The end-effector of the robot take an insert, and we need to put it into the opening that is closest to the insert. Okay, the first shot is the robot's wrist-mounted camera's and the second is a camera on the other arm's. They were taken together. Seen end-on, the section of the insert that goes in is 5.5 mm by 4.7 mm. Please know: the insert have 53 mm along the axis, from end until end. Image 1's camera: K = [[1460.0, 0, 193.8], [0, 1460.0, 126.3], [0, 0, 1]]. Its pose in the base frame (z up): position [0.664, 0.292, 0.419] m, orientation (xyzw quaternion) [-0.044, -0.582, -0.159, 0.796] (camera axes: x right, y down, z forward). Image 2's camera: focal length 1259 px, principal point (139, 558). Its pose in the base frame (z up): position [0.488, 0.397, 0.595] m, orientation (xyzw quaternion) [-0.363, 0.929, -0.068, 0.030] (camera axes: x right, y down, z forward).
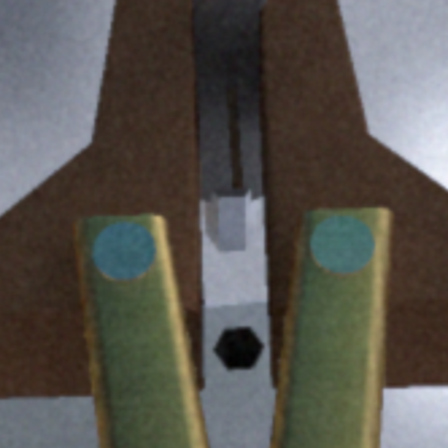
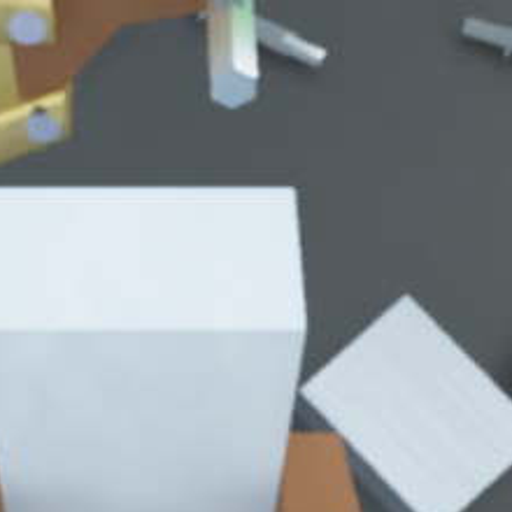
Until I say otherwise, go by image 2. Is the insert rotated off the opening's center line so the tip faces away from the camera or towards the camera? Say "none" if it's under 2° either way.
none
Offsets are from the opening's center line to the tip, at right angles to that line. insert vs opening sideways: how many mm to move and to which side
2.9 mm, left
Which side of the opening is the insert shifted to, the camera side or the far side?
The far side, 0.6 mm.
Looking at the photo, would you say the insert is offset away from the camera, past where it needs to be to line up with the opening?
Yes
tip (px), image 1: (230, 232)
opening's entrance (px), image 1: (238, 348)
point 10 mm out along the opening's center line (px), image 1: (237, 316)
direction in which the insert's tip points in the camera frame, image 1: [0.02, 0.50, 0.87]
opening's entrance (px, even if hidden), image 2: (212, 277)
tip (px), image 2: (233, 88)
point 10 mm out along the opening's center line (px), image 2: (209, 199)
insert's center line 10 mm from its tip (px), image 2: (229, 24)
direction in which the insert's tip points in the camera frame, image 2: [0.00, 0.87, -0.49]
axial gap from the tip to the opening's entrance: 26.4 mm
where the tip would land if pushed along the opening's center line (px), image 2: (243, 279)
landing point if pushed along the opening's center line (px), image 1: (233, 326)
